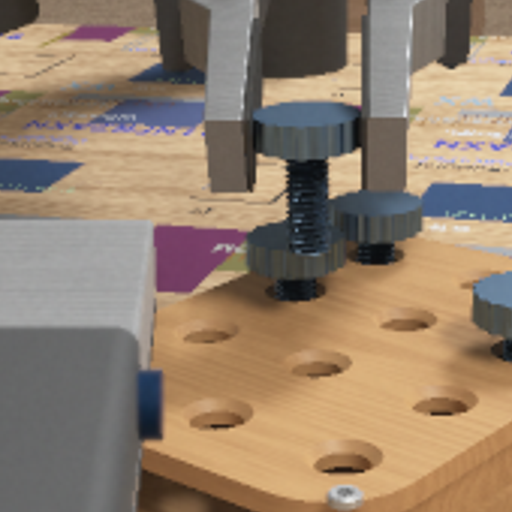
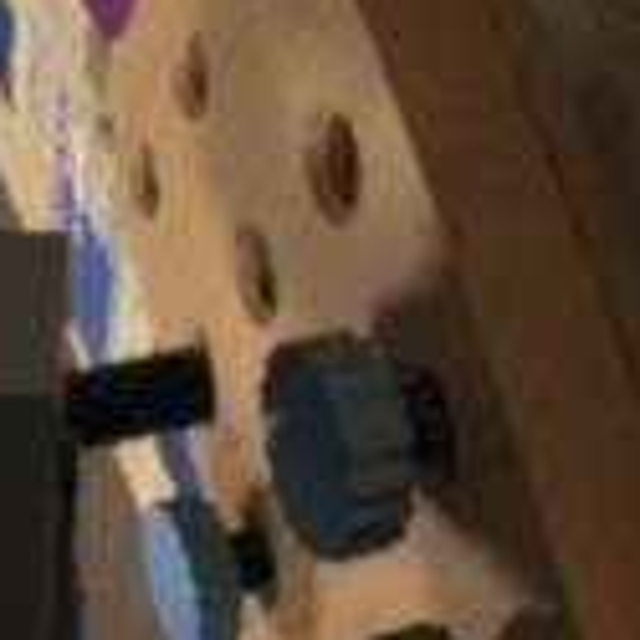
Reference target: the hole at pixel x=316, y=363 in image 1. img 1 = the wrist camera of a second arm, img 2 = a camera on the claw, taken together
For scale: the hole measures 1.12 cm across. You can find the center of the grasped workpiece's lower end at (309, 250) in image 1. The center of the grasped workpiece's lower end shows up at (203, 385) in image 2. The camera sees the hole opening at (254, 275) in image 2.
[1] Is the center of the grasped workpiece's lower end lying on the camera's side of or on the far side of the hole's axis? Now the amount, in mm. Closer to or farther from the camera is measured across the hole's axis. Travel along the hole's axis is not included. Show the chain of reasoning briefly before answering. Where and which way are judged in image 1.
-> Image 1: leading end at (309, 250), hole at (316, 363)
Image 2: leading end at (203, 385), hole at (254, 275)
Let g be the gap along the axis, d the offset away from image 1's camera, and s the offset to the right in image 1
s ≈ -1.2 mm
In image 1 it looks 25.2 mm out along the axis: 0.92 g + 0.39 d = 25.2
In image 2 it looks 8.1 mm out along the axis: 0.93 g - 0.31 d + 0.18 s = 8.1
Solving: g = 17.1 mm, d = 24.4 mm
Final answer: far side, 24.4 mm
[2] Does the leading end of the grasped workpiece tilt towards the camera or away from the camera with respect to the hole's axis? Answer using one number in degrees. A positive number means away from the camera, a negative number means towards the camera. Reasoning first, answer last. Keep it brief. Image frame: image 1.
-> If it were straight, the grasped workpiece would be seen about 72° from end-on
It's seen about 72° from end-on
Its rear end leans 72 - 72 = 0°
Final answer: 0
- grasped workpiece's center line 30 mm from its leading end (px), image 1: (306, 115)
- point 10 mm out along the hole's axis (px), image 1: (316, 319)
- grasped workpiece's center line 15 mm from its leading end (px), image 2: (79, 410)
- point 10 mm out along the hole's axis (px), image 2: (184, 287)
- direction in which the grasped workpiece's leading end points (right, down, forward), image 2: [0.94, -0.20, 0.29]
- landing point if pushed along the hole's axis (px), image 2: (335, 358)
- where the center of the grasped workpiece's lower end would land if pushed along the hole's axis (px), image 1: (310, 321)
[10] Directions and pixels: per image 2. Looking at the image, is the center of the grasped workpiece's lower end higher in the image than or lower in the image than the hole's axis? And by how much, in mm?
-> lower, 12.2 mm
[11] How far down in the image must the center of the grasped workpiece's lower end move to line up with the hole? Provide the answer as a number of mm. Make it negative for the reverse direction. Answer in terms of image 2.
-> -12.2
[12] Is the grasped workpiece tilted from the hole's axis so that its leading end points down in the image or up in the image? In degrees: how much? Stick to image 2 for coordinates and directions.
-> 0 degrees
